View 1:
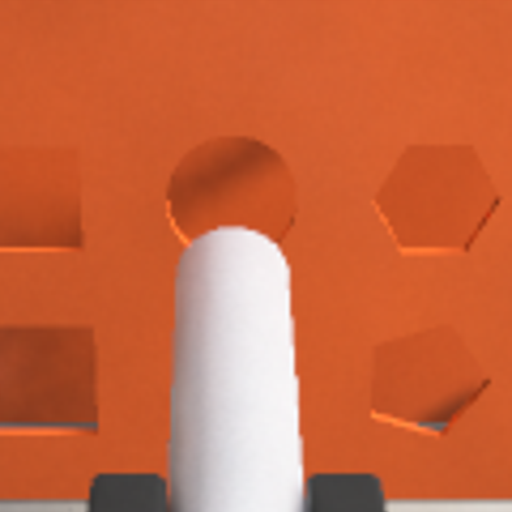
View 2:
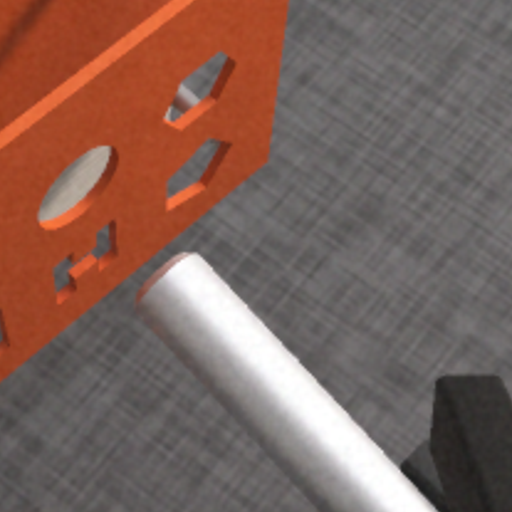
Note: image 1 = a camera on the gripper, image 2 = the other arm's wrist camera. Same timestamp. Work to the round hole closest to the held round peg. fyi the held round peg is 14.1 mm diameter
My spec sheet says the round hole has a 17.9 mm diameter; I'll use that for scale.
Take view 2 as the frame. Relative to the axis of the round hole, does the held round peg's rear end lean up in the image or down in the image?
down
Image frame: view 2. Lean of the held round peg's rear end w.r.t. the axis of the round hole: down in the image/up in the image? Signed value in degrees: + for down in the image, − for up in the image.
3
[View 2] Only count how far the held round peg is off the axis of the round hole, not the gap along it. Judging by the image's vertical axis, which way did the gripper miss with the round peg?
Down
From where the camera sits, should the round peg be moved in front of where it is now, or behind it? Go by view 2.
in front
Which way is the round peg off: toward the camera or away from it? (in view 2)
Away from the camera, 2.9 mm.
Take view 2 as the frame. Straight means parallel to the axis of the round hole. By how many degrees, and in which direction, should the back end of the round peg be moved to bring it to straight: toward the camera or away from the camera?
9°, toward the camera
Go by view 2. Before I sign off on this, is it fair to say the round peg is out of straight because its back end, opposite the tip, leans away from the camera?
Yes
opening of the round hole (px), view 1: [232, 200]
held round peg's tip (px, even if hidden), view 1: [231, 271]
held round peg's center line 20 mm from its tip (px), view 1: [233, 356]
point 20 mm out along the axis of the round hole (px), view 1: [233, 247]
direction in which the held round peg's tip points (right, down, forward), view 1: [0.00, -0.59, 0.80]
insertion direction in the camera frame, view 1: [0.00, -0.44, 0.90]
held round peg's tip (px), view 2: [159, 275]
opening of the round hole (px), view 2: [78, 187]
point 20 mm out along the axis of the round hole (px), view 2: [160, 266]
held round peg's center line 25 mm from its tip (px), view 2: [262, 387]
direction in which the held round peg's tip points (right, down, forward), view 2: [-0.67, -0.73, 0.13]
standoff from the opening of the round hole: 20.1 mm
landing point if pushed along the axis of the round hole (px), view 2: [78, 198]
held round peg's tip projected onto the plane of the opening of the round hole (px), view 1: [230, 222]
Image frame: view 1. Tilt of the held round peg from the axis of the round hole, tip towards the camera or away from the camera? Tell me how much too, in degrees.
10° towards
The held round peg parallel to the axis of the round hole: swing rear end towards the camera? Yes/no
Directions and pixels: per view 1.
yes
